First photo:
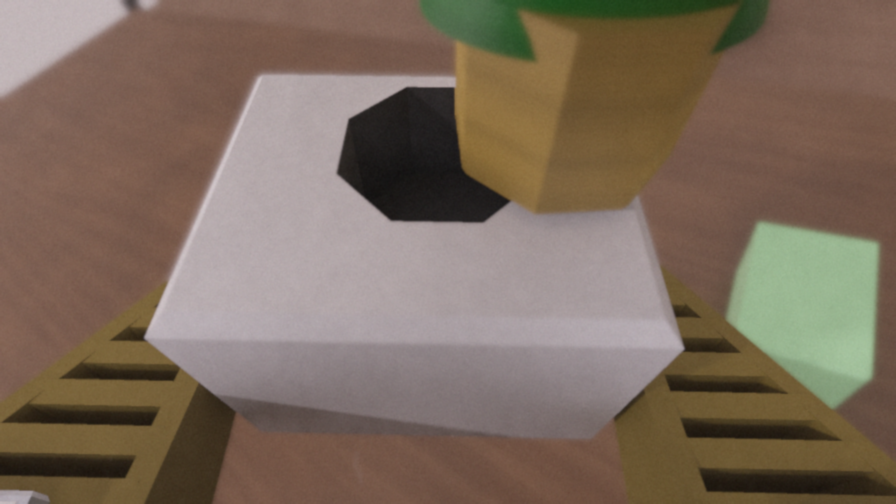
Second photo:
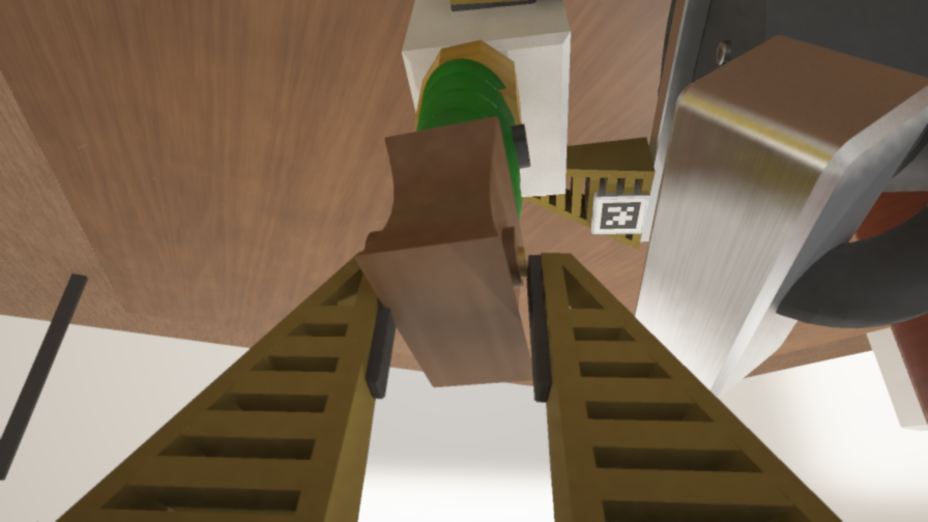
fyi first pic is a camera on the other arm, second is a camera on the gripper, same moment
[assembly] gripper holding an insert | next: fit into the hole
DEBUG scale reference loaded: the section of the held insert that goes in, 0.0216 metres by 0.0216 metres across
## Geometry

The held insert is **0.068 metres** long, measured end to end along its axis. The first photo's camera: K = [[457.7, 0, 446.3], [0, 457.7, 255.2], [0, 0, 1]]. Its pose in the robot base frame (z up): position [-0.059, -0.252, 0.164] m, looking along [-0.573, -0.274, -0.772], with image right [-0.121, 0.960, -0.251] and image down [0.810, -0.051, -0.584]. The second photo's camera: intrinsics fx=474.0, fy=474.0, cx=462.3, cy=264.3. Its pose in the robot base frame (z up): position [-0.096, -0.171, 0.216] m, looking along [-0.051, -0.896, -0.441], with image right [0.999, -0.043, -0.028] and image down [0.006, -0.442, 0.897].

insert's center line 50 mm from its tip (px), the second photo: (464,238)
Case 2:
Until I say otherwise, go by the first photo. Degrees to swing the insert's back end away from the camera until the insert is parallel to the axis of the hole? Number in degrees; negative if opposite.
0
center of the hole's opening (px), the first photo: (440,146)
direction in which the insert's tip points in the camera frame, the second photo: [0.04, -0.76, 0.65]
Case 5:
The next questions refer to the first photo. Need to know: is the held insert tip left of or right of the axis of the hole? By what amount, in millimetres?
right, 12.7 mm
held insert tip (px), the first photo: (555,141)
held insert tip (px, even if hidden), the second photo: (471,86)
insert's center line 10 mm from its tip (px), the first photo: (576,57)
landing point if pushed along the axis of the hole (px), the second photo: (471,84)
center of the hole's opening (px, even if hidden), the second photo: (477,130)
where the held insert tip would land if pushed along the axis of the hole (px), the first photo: (553,148)
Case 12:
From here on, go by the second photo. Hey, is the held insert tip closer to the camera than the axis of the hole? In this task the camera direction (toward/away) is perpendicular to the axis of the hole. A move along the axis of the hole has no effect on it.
yes
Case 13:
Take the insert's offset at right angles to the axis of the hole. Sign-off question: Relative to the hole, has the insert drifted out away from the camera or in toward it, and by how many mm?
In toward the camera, 12.6 mm
